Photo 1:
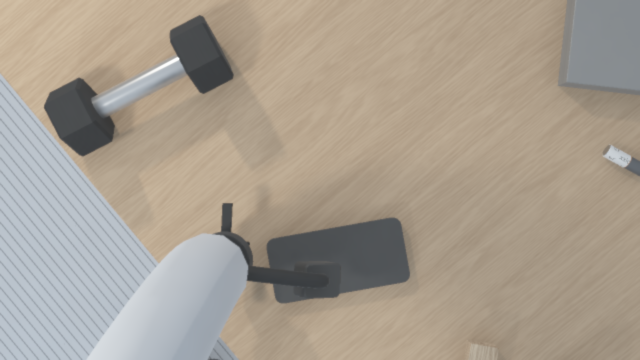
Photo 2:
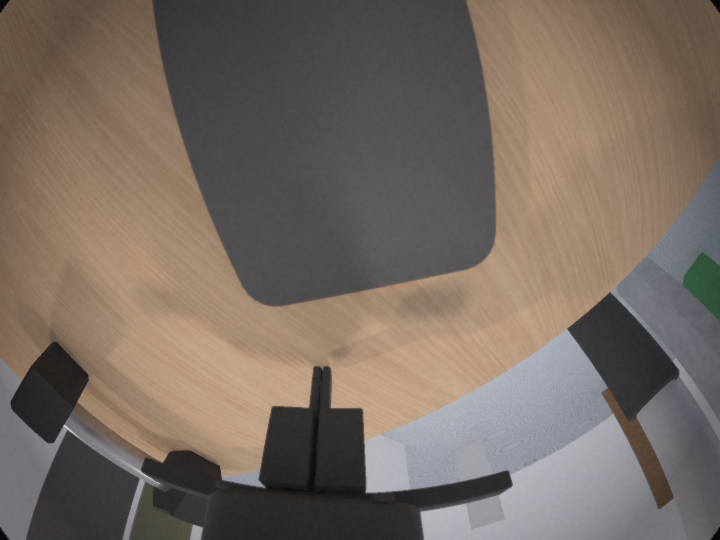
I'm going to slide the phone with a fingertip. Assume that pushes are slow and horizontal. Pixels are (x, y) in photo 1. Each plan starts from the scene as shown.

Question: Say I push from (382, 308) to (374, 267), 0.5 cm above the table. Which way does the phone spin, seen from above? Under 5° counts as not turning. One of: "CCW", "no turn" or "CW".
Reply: CCW

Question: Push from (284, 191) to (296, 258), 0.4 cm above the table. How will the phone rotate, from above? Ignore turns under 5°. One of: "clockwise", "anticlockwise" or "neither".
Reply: anticlockwise

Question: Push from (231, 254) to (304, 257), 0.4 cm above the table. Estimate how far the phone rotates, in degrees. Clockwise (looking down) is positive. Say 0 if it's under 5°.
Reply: 0

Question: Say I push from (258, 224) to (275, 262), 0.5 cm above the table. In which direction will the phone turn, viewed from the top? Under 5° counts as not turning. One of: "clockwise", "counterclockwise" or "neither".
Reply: counterclockwise

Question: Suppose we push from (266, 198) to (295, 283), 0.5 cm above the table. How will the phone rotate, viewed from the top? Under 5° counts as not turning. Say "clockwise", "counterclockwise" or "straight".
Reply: counterclockwise

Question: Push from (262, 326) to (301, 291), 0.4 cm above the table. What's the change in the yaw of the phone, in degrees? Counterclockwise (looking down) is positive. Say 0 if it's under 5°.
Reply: -9

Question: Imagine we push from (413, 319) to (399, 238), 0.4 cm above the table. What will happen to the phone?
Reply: It slides, and turns counterclockwise by about 25° (seen from above).

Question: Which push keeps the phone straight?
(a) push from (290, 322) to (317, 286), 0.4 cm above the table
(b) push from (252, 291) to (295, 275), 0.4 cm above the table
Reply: (b)
